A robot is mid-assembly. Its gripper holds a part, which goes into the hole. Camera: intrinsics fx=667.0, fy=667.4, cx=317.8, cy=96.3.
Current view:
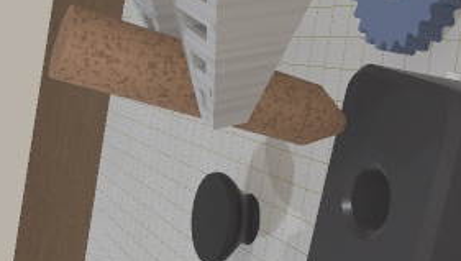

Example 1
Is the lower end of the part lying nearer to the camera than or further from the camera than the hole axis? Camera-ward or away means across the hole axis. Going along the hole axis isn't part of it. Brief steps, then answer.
Tip at (340, 123), hole at (365, 199)
Gap along the axis ≈ 2.4 mm
Pushed straight in, it lands at (350, 125)
Its miss has a component of 20.9 px further from the camera
Scale that way ≈ 3.12 px/mm
Offset = 20.9 / 3.12 = 6.7 mm
Final answer: further
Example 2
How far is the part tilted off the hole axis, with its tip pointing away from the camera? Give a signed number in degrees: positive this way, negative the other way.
-2
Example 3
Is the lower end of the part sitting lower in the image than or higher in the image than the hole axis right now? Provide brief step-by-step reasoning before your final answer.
Tip at (340, 123), hole at (365, 199)
Gap along the axis ≈ 2.4 mm
Pushed straight in, it lands at (350, 125)
Its miss has a component of 72.2 px toward the top of the picture
Scale that way ≈ 5.29 px/mm
Offset = 72.2 / 5.29 = 13.6 mm
Final answer: higher
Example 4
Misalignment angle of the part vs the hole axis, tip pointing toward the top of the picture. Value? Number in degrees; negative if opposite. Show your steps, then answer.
Tip at (340, 123)
50 mm back along its center line: (79, 46)
If it were straight, that would be at (73, 89)
The difference has a component of 45.3 px toward the top of the picture
At about 6.42 px/mm, that's 45.3 / 6.42 = 7.1 mm
Its tail end leans asin(7.1 / 50) = 8° that way, so its tip points toward the bottom of the picture
Final answer: -8
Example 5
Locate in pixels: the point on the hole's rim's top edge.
(367, 166)
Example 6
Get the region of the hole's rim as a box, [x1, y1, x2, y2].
[345, 166, 385, 232]
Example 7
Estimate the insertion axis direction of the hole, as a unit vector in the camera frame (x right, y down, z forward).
[0.84, 0.13, 0.53]
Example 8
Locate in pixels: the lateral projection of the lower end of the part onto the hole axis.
(354, 198)
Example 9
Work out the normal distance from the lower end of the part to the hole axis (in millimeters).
15.2 mm
